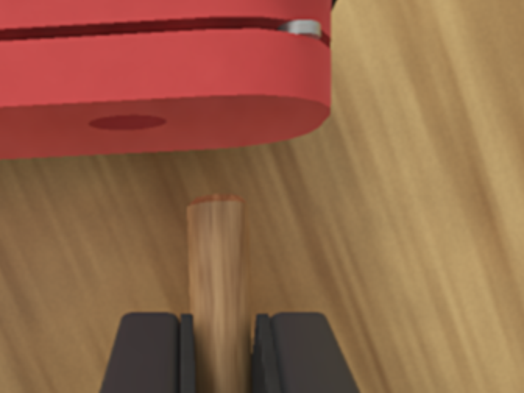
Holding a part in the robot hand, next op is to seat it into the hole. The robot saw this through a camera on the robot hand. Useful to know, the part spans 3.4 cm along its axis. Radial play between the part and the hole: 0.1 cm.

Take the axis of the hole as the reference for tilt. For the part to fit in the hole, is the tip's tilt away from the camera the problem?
Yes
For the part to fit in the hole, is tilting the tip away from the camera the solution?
No
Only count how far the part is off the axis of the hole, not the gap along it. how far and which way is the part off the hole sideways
12 mm right
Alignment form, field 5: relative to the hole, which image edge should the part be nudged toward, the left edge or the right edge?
Left edge
